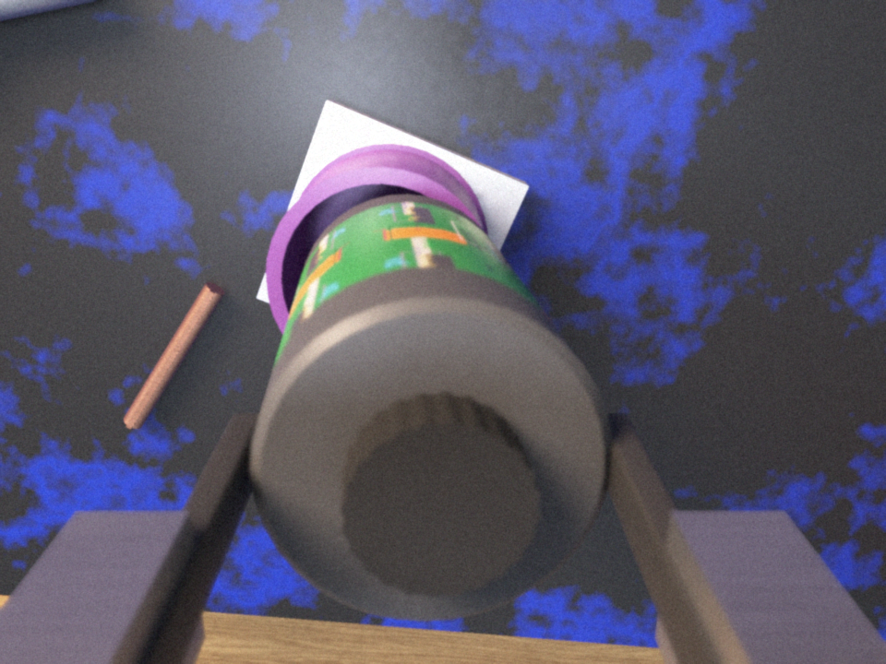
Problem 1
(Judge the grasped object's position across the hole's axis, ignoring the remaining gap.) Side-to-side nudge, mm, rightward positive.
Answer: -8.3 mm
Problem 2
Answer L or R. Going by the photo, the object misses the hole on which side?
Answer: R
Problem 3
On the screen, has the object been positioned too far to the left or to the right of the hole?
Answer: It has been positioned too far to the right.
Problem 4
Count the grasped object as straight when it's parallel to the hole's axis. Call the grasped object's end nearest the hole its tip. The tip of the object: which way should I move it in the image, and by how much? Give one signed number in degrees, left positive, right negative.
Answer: -4°
